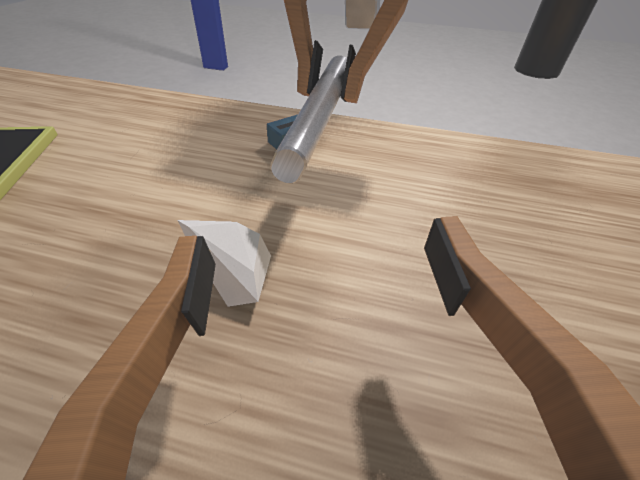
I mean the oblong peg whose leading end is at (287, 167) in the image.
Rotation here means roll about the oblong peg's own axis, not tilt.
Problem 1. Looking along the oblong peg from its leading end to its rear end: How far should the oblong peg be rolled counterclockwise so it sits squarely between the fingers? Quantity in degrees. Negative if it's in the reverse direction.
23
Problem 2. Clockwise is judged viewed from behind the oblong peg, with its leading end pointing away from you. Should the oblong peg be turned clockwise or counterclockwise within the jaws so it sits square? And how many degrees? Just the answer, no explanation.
clockwise, 23°
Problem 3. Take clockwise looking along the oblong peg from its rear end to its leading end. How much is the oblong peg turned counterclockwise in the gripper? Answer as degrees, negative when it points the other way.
23
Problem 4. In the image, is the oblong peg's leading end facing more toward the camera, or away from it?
toward
